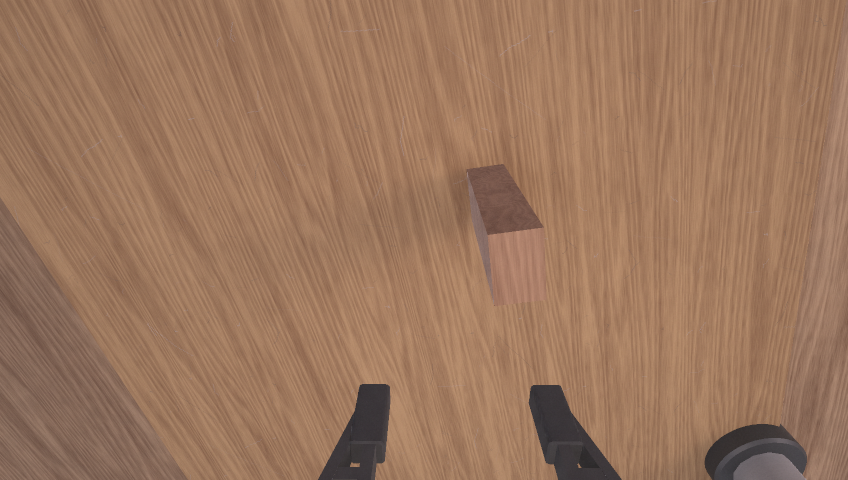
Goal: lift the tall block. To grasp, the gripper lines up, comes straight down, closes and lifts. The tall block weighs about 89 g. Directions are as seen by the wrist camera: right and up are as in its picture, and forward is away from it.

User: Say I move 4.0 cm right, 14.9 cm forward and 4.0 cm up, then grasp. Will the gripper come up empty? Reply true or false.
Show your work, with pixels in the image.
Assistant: Open fingertips: [473, 242] and [535, 242]
Their height above the table: 8.0 cm
Way in: clear.
The fingers overlap it by 4.3 cm from their tips.
Width at the pads: 2.8 cm
Once gripped, the pads press on it about 10° from head-on.
Weight: about 89 g
Center of mass: [499, 223], 0.5 cm horizontally from the middle of where it's gripped
The pads can hold that.
Answer: false
